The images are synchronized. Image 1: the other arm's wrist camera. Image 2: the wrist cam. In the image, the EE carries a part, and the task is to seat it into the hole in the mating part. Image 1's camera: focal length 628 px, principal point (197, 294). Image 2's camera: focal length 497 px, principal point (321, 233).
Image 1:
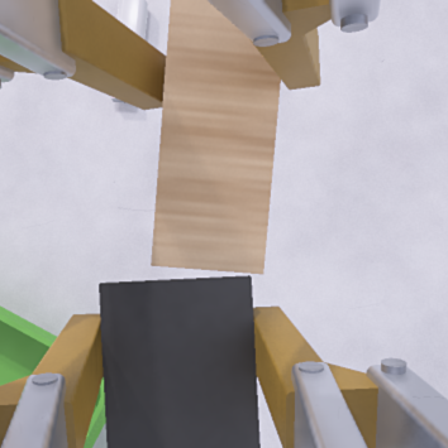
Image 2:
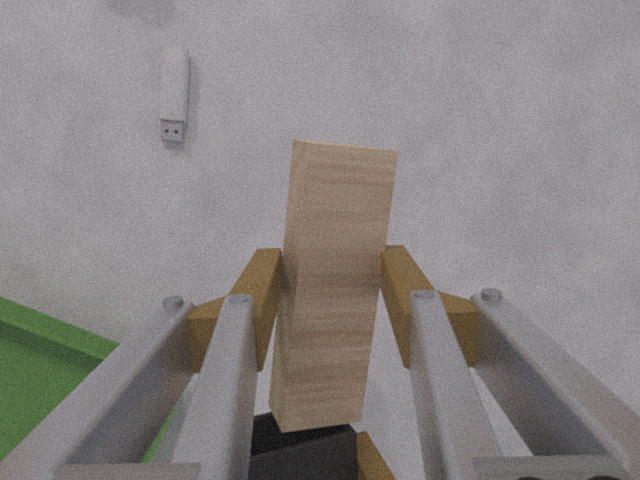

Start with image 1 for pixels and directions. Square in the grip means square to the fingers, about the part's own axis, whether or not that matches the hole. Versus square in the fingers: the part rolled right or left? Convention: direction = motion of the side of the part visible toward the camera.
Right
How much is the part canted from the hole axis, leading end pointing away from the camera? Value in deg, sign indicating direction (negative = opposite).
5.0
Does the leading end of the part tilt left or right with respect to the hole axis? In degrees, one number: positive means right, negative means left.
-7.4
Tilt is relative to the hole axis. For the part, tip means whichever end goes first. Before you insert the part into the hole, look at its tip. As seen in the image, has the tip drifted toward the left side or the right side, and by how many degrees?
The left side, 7.4 degrees
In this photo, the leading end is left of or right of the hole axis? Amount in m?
Right, 0.008 m
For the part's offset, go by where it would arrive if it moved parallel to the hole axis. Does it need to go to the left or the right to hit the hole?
left
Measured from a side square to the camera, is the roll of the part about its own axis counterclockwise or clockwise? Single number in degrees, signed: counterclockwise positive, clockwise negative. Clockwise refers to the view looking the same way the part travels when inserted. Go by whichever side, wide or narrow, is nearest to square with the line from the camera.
4.6
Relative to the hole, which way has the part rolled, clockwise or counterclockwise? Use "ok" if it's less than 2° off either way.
ok
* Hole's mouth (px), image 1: (173, 280)
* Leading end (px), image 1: (205, 268)
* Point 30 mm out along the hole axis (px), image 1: (167, 165)
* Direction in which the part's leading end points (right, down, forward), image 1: [-0.08, 0.99, 0.08]
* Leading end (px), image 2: (314, 413)
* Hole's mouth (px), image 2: (291, 425)
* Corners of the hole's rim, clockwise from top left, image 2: (238, 422), (324, 401), (347, 429), (252, 455)
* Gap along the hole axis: 0.003 m
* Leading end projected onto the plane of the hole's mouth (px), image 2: (314, 420)
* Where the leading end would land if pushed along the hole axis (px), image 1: (205, 278)
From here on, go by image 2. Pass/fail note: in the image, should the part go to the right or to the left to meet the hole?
To the left
